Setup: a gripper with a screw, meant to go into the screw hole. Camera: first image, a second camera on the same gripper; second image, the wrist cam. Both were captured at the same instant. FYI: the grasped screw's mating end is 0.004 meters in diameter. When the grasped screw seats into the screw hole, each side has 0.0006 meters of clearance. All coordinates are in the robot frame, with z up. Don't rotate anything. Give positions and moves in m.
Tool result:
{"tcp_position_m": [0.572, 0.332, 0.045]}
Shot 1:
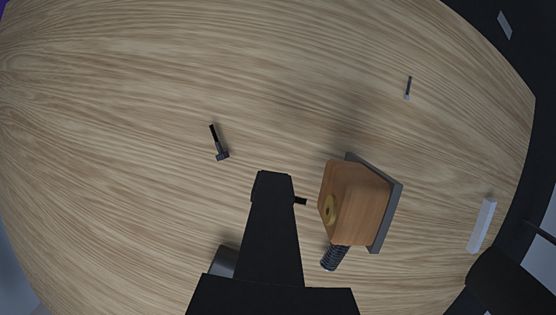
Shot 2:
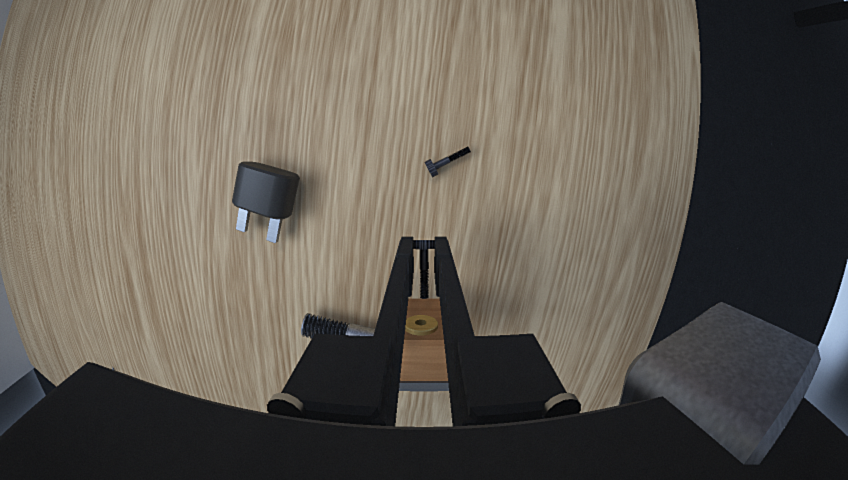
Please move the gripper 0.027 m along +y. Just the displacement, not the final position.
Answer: [0.000, 0.027, 0.000]
